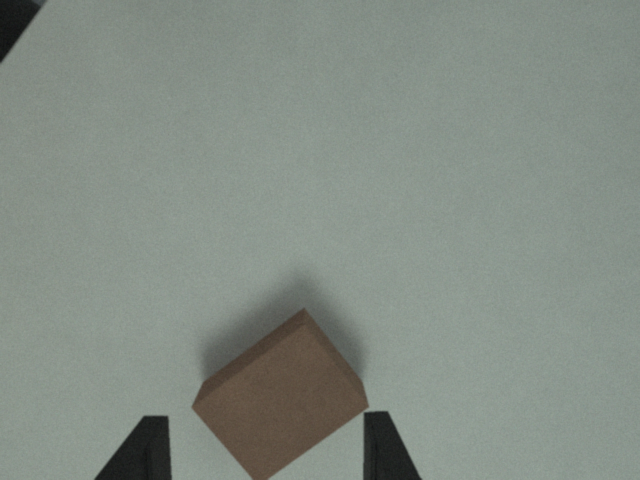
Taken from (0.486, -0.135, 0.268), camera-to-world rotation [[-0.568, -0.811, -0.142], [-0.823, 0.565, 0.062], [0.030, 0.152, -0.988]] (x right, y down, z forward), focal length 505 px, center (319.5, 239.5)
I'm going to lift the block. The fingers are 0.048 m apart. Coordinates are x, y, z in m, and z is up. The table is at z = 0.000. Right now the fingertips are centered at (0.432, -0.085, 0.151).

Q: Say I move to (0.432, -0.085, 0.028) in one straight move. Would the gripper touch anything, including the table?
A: No

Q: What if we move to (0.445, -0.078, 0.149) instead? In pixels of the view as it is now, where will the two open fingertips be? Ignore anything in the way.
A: (119, 430) and (311, 426)
